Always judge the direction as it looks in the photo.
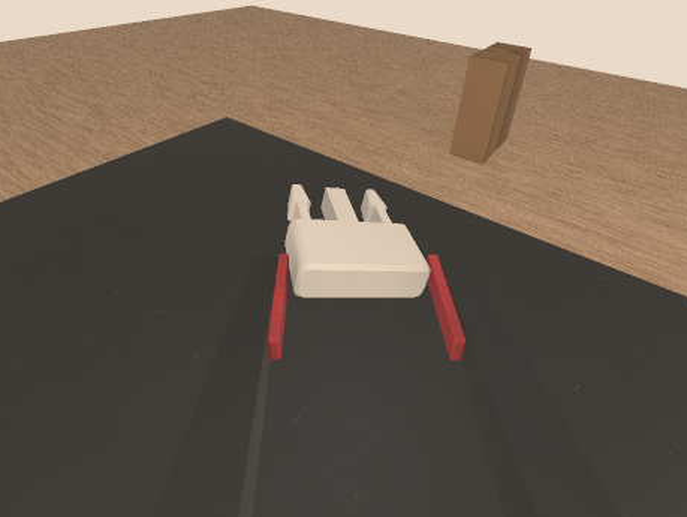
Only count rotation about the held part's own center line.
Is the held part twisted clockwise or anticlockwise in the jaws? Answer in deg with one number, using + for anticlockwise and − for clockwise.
-12
